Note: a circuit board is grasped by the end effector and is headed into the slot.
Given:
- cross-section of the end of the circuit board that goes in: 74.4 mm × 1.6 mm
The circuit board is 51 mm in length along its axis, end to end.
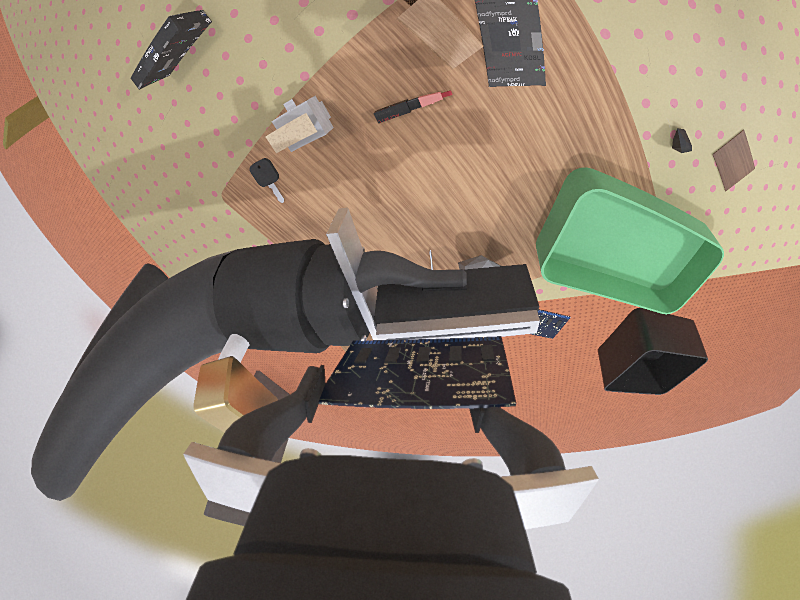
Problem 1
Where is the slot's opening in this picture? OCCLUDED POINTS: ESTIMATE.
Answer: (458, 334)
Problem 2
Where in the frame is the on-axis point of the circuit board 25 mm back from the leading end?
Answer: (419, 368)
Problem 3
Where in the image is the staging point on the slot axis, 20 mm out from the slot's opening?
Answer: (461, 369)
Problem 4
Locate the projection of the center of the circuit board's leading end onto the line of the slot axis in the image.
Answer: (459, 343)
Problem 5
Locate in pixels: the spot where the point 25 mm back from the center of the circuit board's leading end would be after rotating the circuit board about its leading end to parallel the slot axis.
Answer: (425, 386)
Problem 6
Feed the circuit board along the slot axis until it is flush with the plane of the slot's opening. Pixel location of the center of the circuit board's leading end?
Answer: (425, 331)
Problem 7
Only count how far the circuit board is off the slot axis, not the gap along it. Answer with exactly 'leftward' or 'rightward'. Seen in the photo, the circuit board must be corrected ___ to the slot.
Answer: rightward
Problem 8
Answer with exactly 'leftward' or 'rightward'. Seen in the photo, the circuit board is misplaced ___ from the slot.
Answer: leftward
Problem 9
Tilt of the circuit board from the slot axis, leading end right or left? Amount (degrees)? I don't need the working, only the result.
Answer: Right, 4°
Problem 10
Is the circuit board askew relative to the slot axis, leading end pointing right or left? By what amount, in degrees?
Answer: Right, 4°
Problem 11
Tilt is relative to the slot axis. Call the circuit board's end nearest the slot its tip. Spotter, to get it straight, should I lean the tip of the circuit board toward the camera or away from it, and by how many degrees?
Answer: Toward the camera, 29°
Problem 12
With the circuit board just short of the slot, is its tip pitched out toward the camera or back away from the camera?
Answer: Back away from the camera
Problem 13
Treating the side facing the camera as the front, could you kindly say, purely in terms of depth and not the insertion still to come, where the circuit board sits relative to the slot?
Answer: In front of it
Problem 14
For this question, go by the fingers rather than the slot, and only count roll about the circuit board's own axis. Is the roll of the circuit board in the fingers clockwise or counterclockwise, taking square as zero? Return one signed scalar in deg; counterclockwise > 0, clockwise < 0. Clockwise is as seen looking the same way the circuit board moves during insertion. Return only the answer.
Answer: 10
